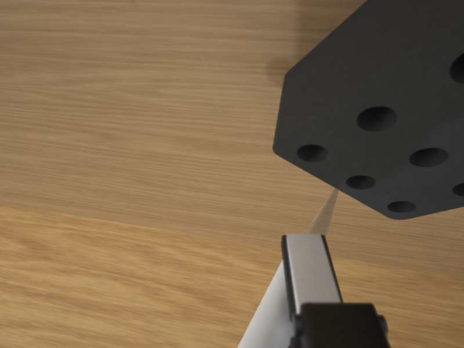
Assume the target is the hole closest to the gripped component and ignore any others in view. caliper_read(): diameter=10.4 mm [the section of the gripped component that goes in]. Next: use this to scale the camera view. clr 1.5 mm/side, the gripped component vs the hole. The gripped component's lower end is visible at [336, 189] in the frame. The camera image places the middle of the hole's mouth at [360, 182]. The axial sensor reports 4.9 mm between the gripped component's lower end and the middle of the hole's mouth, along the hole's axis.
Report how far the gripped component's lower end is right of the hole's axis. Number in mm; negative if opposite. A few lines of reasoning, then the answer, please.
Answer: Tip at [336, 189], hole at [360, 182]
Gap along the axis ≈ 4.9 mm
Pushed straight in, it lands at [336, 180]
Its miss has a component of 23.8 px left
Scale that way ≈ 2.21 px/mm
Offset = 23.8 / 2.21 = 10.8 mm
=> -10.8
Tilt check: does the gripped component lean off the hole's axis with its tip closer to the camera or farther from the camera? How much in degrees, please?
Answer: 25 deg farther
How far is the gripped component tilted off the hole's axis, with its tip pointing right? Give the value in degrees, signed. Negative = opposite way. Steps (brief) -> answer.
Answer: Tip at [336, 189]
50 mm back along its center line: [302, 266]
If it were straight, that would be at [332, 298]
The difference has a component of 27.3 px left
At about 2.71 px/mm, that's 27.3 / 2.71 = 10.1 mm
Its rear end leans asin(10.1 / 50) = 12° that way, so its tip points right
=> 12
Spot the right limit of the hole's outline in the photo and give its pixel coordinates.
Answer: [376, 182]
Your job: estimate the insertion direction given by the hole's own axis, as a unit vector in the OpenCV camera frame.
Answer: [0.20, -0.85, 0.49]
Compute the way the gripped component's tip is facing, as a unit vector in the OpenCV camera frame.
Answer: [0.48, -0.53, 0.69]
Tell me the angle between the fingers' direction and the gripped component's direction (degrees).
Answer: 27
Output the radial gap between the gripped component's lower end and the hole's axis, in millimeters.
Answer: 10.9
